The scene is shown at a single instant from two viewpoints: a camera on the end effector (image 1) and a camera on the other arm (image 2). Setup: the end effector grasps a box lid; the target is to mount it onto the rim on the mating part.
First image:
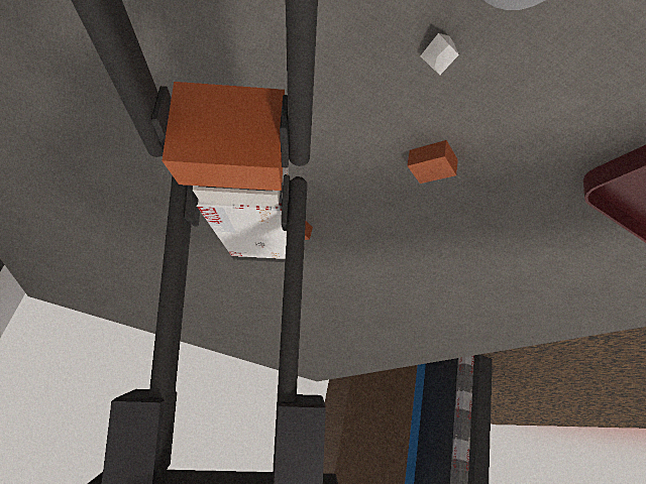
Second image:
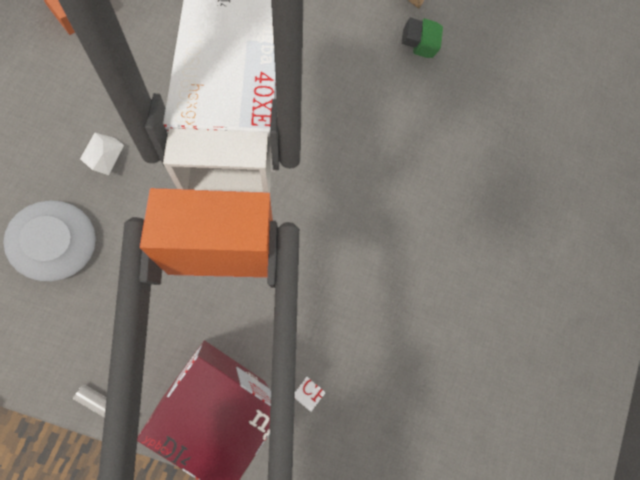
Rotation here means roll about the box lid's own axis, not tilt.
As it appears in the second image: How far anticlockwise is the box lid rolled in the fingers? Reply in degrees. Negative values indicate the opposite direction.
0

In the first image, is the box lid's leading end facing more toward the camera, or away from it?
Away

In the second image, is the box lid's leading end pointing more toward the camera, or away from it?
Away
